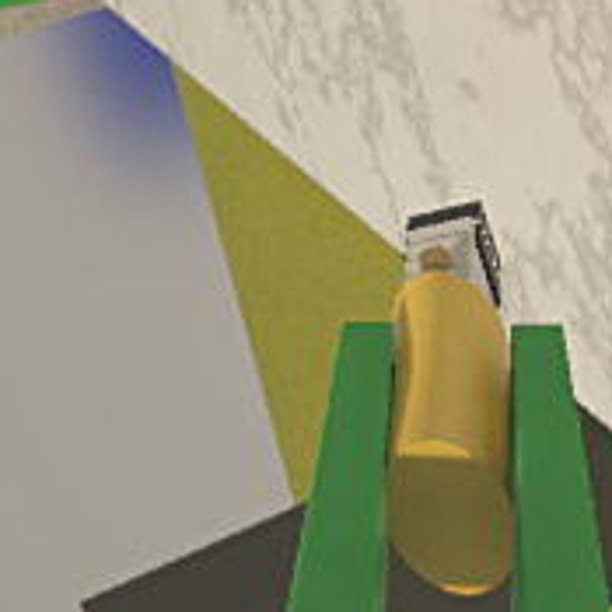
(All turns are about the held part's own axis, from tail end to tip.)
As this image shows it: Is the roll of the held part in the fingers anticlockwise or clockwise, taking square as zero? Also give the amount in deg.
anticlockwise, 17 degrees
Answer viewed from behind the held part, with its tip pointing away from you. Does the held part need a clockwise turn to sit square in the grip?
yes
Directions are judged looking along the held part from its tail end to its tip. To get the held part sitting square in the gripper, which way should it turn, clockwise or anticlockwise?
clockwise
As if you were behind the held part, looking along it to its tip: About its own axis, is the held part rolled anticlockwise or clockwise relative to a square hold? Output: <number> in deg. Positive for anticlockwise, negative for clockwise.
+17
